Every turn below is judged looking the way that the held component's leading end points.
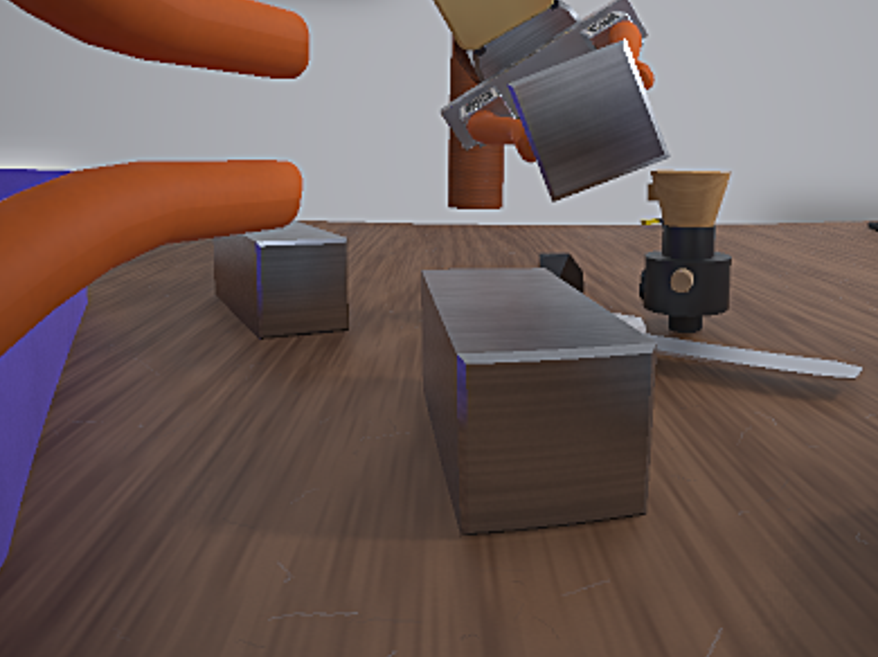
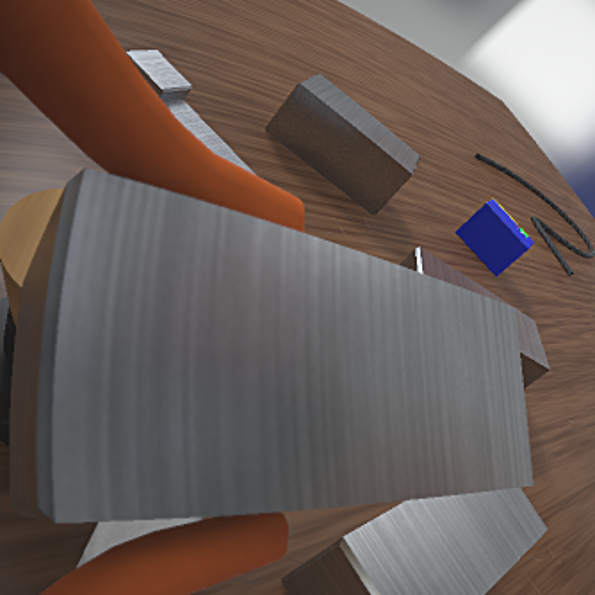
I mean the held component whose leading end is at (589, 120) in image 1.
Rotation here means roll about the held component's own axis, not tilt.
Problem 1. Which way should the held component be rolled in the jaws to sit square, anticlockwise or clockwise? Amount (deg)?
Clockwise, 12 deg

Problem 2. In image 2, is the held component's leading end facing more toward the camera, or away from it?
Away
